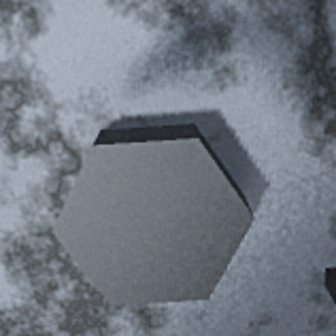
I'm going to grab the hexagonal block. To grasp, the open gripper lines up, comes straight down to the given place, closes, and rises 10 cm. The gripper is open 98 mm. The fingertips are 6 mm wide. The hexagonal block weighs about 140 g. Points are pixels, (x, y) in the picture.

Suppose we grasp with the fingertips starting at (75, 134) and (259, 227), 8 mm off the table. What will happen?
It's held firmly, and lifts cleanly.
